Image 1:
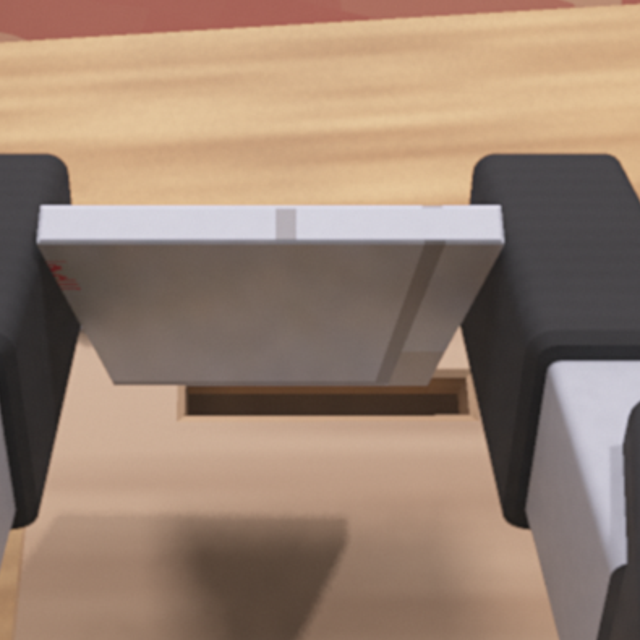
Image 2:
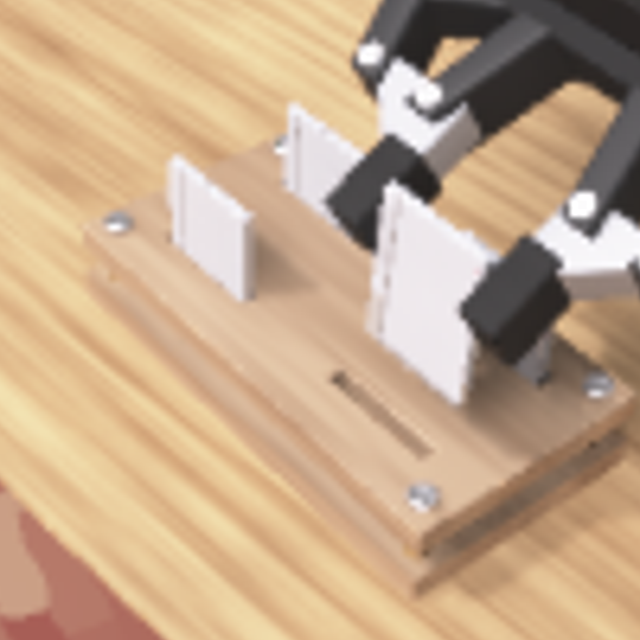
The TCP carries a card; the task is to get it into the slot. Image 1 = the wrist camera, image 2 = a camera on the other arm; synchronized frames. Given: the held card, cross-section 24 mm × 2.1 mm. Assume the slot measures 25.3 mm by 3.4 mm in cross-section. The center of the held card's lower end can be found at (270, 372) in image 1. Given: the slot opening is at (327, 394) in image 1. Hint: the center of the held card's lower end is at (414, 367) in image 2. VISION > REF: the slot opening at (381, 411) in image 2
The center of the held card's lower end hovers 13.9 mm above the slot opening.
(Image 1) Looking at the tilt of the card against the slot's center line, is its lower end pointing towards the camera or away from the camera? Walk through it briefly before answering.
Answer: If it were straight, the card would be seen about 17° from end-on
It's seen about 13° from end-on
Its top leans 17 - 13 = 4° towards the camera, so its lower end points away from the camera
So: away

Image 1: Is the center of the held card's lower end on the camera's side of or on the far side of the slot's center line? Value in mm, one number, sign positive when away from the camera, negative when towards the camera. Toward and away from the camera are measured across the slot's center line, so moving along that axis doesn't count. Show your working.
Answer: Image 1: lower end at (270, 372), slot at (327, 394)
Image 2: lower end at (414, 367), slot at (381, 411)
Let g be the gap along the axis, d the offset away from image 1's camera, and s the offset to the right in image 1
s ≈ -4.9 mm
In image 1 it looks 0.7 mm out along the axis: 0.27 g + 0.96 d + 0.08 s = 0.7
In image 2 it looks 8.1 mm out along the axis: 0.7 g - 0.42 d + 0.58 s = 8.1
Solving: g = 14.0 mm, d = -2.8 mm
So: -2.8

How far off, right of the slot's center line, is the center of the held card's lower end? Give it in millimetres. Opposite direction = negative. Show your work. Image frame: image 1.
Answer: Lower end at (270, 372), slot at (327, 394)
Gap along the axis ≈ 13.9 mm
Pushed straight in, it lands at (268, 418)
Its miss has a component of 55.3 px left
Scale that way ≈ 11.34 px/mm
Offset = 55.3 / 11.34 = 4.9 mm
So: -4.9
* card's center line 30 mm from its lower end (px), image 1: (270, 236)
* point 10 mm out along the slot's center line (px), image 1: (334, 360)
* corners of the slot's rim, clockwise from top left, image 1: (185, 375), (467, 375), (471, 414), (183, 414)
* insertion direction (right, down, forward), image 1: [-0.01, 0.50, 0.86]
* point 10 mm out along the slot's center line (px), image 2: (384, 371)
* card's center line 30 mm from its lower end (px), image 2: (437, 230)
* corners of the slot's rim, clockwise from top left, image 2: (328, 376), (343, 368), (435, 447), (421, 456)
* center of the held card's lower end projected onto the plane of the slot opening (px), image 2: (409, 423)
